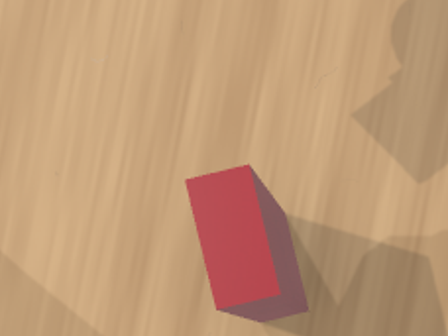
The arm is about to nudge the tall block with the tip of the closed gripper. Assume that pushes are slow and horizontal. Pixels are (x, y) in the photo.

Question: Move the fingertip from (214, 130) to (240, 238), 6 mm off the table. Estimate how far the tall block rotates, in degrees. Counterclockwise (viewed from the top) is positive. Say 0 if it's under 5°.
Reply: 14
